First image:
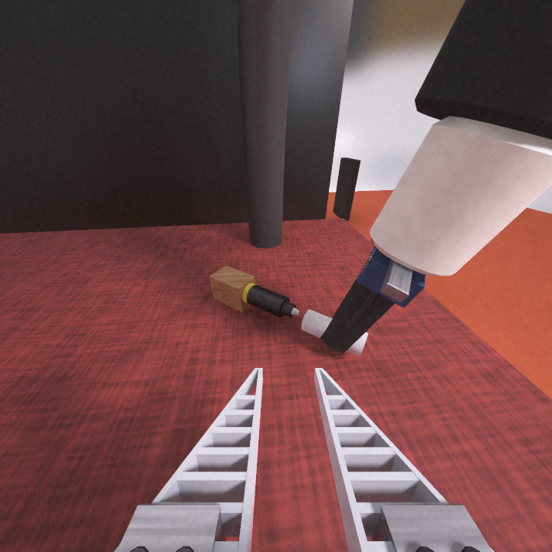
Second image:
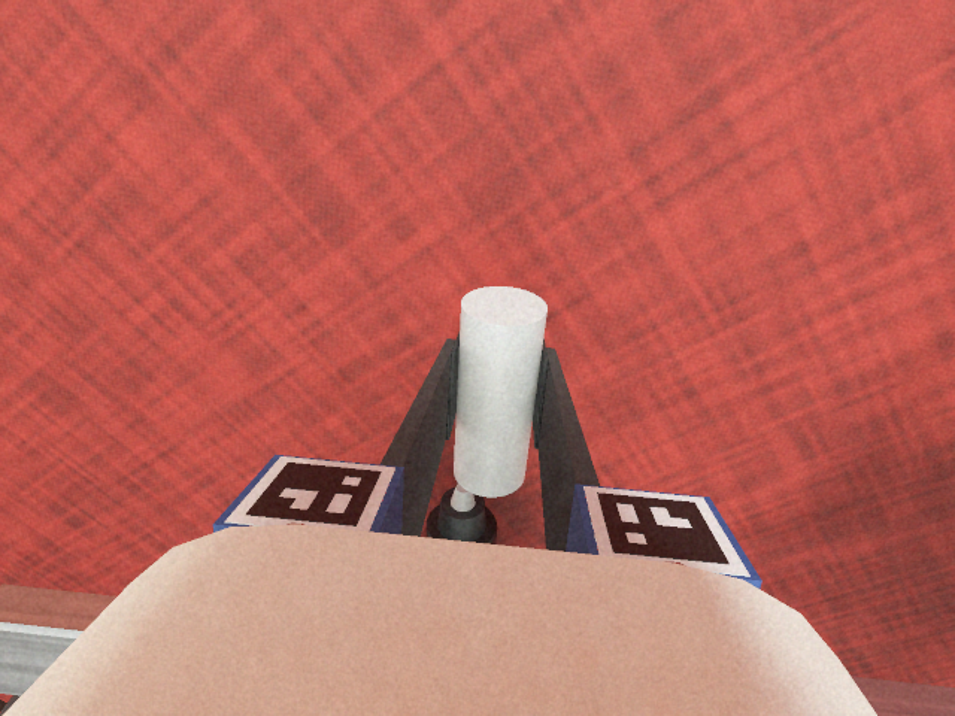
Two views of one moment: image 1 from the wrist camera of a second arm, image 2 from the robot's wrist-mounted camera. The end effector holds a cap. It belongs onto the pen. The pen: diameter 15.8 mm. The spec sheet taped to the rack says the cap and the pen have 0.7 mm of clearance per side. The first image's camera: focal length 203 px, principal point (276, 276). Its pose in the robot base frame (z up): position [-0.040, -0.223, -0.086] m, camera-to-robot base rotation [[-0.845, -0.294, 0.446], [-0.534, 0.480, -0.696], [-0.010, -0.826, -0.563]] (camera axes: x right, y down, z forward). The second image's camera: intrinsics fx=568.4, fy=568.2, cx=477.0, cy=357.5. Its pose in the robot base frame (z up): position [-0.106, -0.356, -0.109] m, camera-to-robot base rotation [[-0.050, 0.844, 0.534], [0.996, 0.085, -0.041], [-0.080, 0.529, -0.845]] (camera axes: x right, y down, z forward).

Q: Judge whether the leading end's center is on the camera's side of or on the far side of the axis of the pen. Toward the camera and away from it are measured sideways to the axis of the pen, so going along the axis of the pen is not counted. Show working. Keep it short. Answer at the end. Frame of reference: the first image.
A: The first image: leading end at (305, 319), pen at (298, 313)
The second image: leading end at (489, 471), pen at (463, 487)
Let g be the gap along the axis, d the offset away from the first image's camera, and s the offset downward in the first image
s ≈ 2.8 mm
In the first image it looks 8.7 mm out along the axis: 0.96 g + 0.29 d = 8.7
In the second image it looks 7.3 mm across the axis (right is positive): -0.63 d + 0.78 s = 7.3
Solving: g = 11.5 mm, d = -8.1 mm
So: camera's side
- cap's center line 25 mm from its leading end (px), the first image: (330, 330)
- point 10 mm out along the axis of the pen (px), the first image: (307, 317)
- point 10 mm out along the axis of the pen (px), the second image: (464, 463)
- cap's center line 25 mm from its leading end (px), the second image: (495, 403)
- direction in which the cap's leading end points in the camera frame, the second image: [-0.06, 0.84, 0.53]
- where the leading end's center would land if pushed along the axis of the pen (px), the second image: (486, 499)
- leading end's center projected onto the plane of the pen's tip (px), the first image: (295, 315)
